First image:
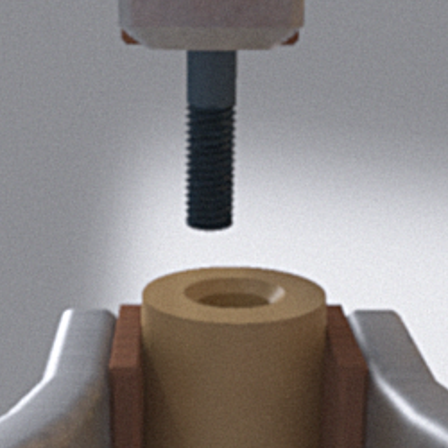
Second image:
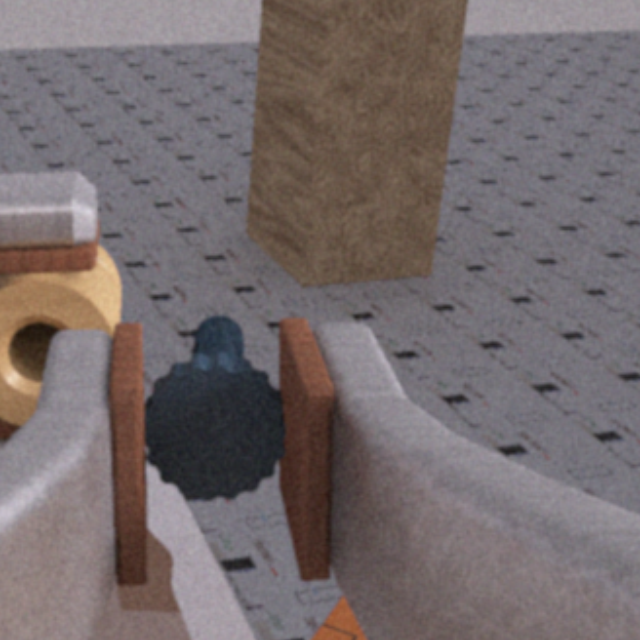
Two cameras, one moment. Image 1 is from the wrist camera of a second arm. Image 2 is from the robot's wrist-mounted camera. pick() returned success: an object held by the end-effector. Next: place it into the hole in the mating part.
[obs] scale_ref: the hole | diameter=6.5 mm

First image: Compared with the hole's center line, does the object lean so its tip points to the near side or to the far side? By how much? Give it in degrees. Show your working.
If it were straight, the object would be seen about 75° from end-on
It's seen about 71° from end-on
Its back end leans 75 - 71 = 4° to the near side, so its tip points to the far side
=> 4 degrees to the far side
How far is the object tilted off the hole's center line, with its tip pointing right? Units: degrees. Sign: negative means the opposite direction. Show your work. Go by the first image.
Tip at (209, 224)
10 mm back along its center line: (210, 126)
If it were straight, that would be at (210, 124)
The difference has a component of 0.8 px right
At about 10.31 px/mm, that's 0.8 / 10.31 = 0.1 mm
Its back end leans asin(0.1 / 10) = 1° that way, so its tip points left
=> -1
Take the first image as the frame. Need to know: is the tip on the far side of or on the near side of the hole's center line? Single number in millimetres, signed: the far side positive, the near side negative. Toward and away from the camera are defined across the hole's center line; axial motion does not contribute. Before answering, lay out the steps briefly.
The first image: tip at (209, 224), hole at (233, 292)
The second image: tip at (218, 337), hole at (39, 356)
Let g be the gap along the axis, d the offset away from the first image's camera, and s the offset to the right in the first image
s ≈ -2.3 mm
In the first image it looks 6.7 mm out along the axis: 0.95 g + 0.31 d = 6.7
In the second image it looks 16.9 mm across the axis (right is positive): 0.97 d + 0.25 s = 16.9
Solving: g = 1.2 mm, d = 18.0 mm
=> 18.0
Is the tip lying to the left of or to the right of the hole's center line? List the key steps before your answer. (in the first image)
Tip at (209, 224), hole at (233, 292)
Gap along the axis ≈ 1.2 mm
Pushed straight in, it lands at (209, 236)
Its miss has a component of 25.1 px left
Scale that way ≈ 10.79 px/mm
Offset = 25.1 / 10.79 = 2.3 mm
=> Left
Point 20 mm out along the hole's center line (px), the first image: (237, 54)
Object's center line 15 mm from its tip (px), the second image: (216, 392)
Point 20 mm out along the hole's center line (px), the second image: (20, 433)
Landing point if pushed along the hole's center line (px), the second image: (218, 333)
